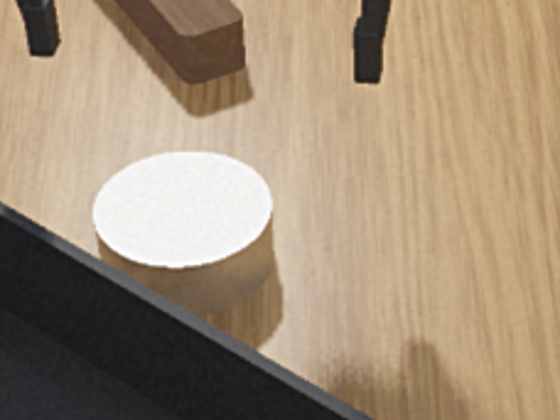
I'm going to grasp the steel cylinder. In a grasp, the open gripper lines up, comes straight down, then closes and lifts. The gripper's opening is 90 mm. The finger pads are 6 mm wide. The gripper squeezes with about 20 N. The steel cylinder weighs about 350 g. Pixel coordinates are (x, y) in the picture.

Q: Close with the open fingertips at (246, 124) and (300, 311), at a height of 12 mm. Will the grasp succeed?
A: No
